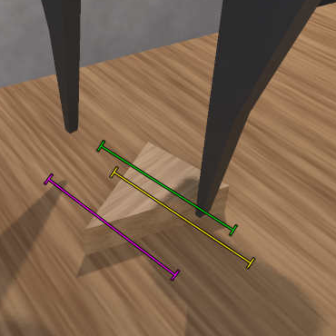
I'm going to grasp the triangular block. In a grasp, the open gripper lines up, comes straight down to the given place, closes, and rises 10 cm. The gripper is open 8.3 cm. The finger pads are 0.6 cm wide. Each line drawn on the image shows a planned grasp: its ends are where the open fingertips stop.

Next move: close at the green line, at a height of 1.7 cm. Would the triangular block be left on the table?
Yes
